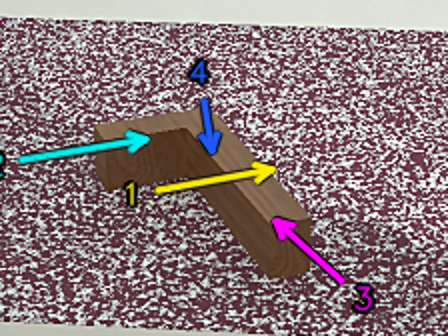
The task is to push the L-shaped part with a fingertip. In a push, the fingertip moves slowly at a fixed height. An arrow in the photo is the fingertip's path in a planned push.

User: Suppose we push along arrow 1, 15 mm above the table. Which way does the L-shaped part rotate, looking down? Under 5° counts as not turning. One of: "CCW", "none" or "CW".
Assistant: CCW
